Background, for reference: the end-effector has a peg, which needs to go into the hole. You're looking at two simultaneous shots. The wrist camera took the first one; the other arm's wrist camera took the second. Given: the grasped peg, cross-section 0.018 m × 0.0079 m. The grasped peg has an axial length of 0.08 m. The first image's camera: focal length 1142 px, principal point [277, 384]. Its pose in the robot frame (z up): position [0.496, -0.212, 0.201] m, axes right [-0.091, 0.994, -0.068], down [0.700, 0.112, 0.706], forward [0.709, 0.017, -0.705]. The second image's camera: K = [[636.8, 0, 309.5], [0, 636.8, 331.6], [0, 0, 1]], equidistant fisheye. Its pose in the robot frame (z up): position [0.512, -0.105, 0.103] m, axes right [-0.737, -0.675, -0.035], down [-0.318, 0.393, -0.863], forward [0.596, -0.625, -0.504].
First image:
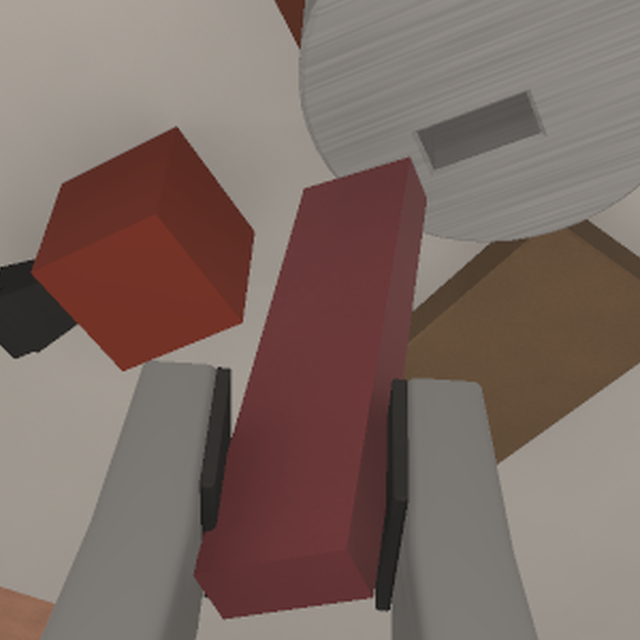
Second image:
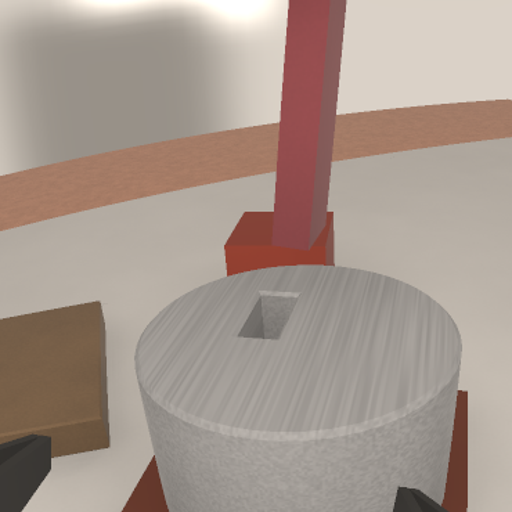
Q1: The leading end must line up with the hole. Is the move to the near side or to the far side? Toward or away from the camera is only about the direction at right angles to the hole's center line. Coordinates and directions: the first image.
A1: Near side
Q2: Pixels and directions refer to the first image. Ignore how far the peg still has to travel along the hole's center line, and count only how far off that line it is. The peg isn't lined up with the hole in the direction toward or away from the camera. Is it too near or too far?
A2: Too far
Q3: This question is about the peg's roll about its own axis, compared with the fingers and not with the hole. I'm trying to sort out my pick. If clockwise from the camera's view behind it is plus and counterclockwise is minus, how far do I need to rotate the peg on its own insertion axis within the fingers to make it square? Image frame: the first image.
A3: 25.8°
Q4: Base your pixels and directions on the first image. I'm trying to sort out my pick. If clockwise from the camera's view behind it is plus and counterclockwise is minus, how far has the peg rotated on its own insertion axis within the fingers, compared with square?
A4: -25.8°
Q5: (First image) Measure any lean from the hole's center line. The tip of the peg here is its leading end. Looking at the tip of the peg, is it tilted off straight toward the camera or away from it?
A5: Away
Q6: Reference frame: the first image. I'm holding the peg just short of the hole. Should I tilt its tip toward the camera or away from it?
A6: Toward the camera.
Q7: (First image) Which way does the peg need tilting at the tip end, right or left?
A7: Left
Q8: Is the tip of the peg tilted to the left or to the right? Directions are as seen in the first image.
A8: The tip is tilted to the right.
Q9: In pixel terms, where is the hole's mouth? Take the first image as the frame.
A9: [479, 134]
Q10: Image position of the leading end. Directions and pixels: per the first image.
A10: [365, 193]
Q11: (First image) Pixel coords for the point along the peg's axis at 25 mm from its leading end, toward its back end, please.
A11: [345, 285]
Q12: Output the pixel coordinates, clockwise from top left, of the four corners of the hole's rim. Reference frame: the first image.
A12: [416, 134], [526, 94], [541, 135], [434, 172]
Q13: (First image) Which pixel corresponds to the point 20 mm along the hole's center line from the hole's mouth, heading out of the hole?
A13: [486, 209]
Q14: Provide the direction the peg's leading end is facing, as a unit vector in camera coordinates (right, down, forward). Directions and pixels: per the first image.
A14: [0.17, -0.65, 0.74]
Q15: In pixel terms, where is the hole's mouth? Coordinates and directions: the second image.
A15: [267, 313]
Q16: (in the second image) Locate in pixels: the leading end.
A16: [300, 234]
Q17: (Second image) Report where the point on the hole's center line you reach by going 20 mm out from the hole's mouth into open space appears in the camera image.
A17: [261, 220]
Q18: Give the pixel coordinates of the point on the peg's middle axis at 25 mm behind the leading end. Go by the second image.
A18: [309, 122]
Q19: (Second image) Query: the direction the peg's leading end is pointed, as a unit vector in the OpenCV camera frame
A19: [-0.08, 0.88, 0.47]
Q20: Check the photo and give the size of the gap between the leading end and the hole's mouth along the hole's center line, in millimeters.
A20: 9.9
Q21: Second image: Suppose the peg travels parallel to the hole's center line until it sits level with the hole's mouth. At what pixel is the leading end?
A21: [301, 275]
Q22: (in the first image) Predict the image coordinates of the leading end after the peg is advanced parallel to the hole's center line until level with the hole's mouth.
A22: [365, 157]
